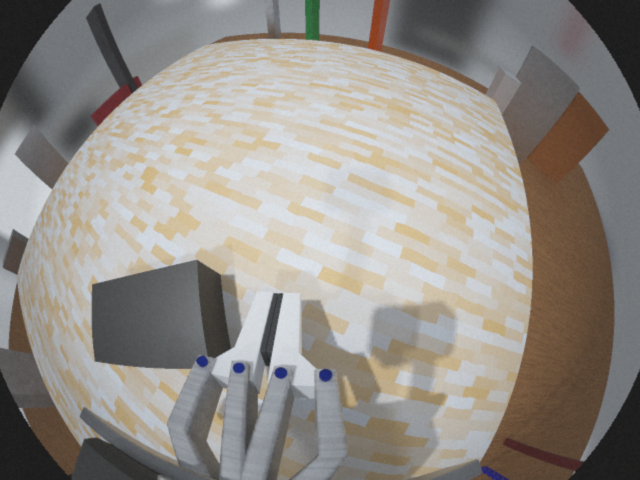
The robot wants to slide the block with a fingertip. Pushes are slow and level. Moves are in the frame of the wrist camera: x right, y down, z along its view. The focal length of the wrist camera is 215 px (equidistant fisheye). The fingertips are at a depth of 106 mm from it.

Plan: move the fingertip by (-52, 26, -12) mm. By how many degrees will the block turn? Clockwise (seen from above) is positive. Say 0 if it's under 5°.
20
